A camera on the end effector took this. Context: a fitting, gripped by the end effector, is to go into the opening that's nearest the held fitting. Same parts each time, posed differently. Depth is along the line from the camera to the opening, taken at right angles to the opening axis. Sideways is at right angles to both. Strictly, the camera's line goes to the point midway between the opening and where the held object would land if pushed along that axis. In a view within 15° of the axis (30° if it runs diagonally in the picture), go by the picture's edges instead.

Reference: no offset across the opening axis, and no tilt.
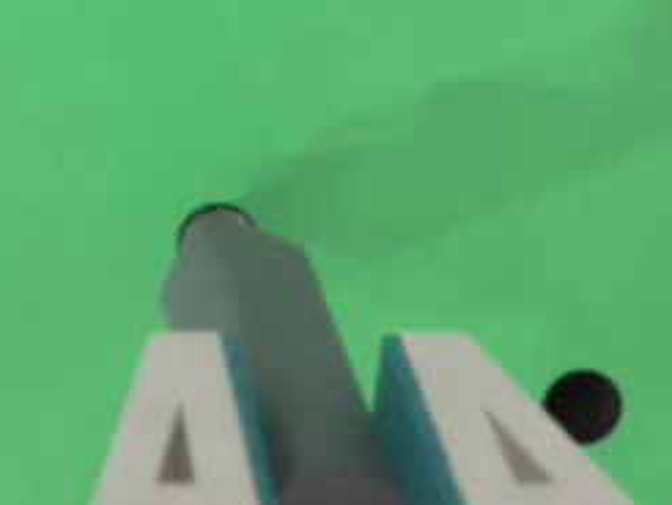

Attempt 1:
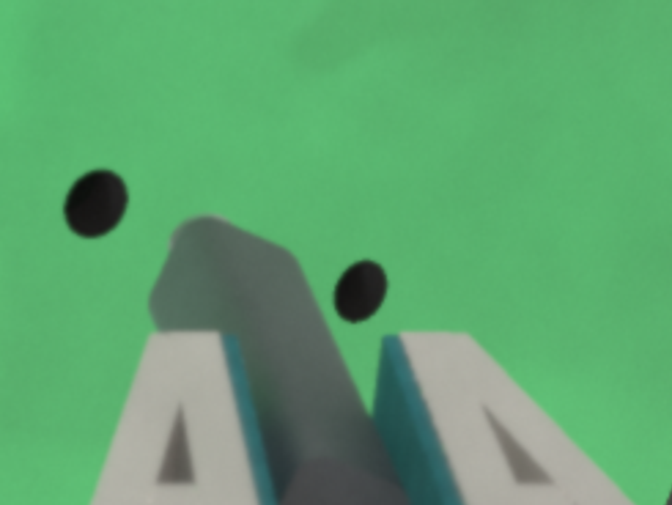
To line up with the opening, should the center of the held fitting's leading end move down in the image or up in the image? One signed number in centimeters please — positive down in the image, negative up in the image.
0.3

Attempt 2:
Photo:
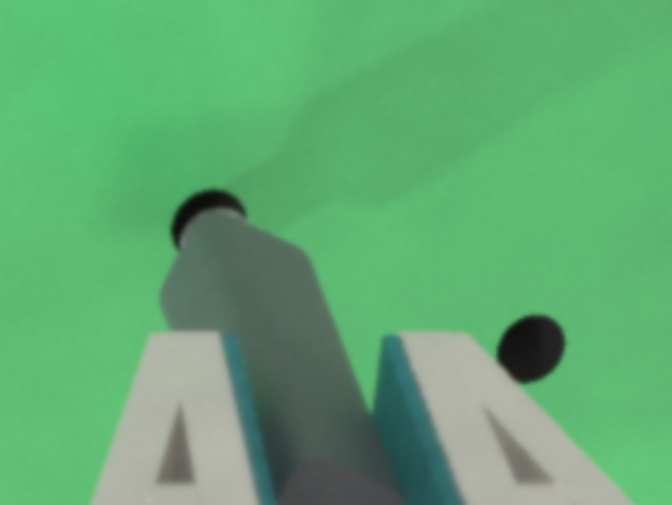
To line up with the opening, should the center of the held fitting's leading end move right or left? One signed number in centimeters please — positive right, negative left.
0.0

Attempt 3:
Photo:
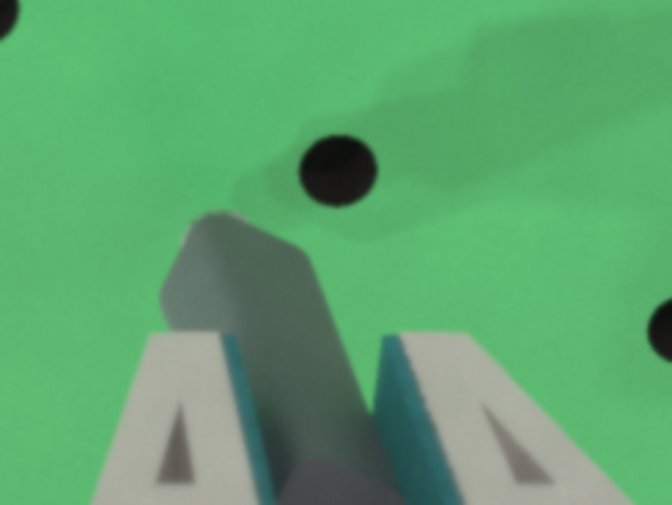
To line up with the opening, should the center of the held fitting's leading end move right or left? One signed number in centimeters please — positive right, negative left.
1.3

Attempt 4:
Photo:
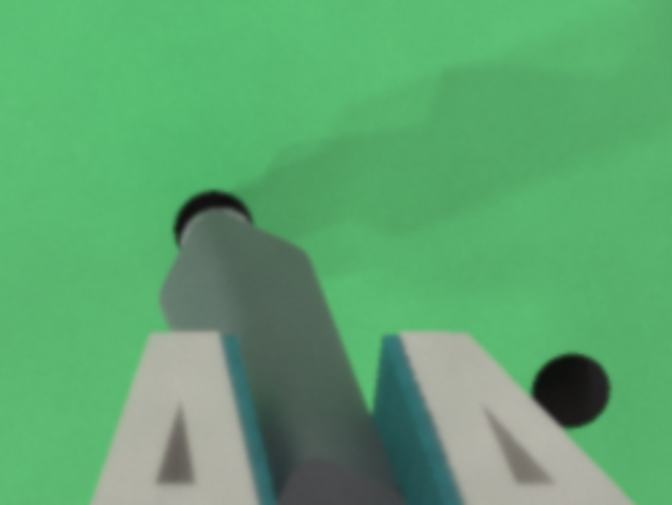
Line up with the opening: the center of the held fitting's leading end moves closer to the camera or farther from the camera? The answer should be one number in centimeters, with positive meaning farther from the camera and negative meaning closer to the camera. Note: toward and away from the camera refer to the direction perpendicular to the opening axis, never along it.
0.0
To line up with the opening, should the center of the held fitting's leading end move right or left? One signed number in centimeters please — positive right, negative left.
0.0
